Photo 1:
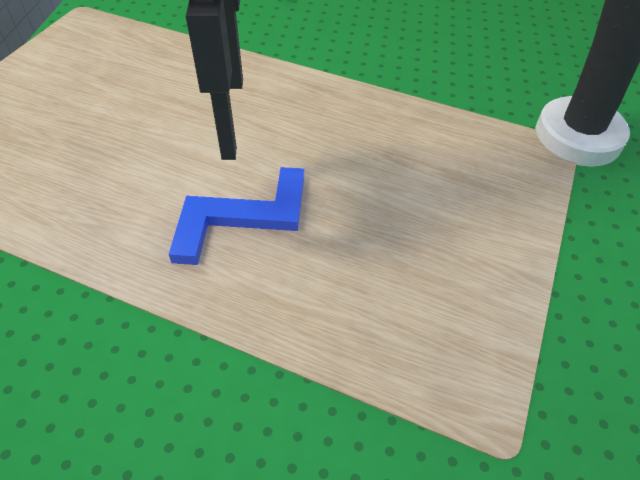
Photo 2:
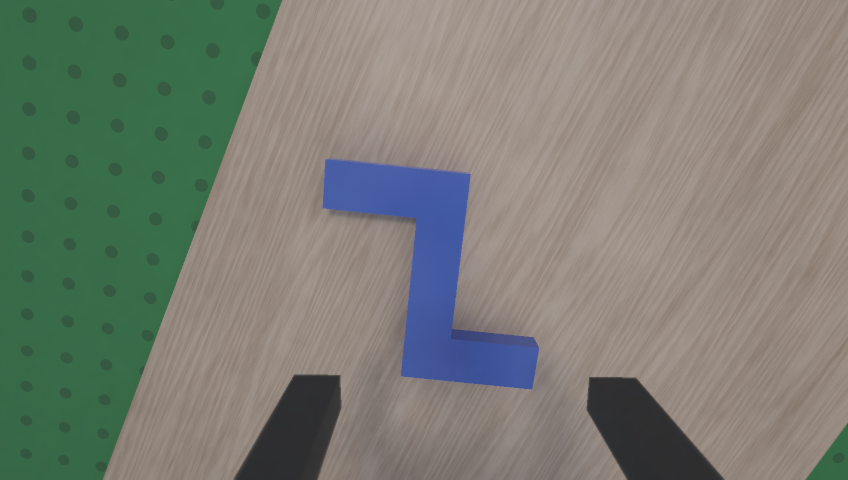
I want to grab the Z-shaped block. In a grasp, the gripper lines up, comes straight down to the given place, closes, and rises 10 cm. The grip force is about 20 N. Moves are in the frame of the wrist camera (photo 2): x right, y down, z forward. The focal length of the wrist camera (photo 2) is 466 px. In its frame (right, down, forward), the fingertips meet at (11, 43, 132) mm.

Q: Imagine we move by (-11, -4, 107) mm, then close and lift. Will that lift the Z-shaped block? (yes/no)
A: yes

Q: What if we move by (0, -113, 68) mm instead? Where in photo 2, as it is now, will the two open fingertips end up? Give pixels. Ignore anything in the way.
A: (369, 77) and (532, 77)

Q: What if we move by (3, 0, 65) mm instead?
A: (374, 341) and (540, 342)

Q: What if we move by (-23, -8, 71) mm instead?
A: (316, 320) and (477, 321)

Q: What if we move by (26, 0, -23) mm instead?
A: (433, 423) and (733, 426)

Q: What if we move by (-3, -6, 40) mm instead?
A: (353, 340) and (542, 341)

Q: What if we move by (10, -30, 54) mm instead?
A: (389, 273) and (565, 274)

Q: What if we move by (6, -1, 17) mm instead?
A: (369, 372) and (587, 373)
